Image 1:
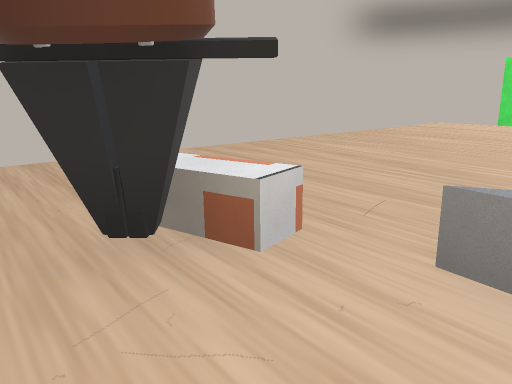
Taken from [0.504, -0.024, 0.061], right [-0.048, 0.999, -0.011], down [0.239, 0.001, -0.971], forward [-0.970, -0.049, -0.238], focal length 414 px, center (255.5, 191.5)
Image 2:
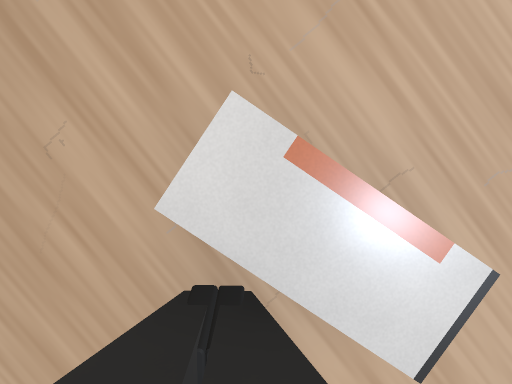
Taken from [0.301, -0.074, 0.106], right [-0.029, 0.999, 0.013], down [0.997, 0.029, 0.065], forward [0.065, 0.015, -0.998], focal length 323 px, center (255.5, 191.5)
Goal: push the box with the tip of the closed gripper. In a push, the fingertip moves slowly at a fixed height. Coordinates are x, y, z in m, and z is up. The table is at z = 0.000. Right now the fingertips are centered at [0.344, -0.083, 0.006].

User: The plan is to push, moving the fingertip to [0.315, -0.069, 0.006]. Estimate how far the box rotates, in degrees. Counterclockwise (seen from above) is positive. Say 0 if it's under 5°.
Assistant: -13
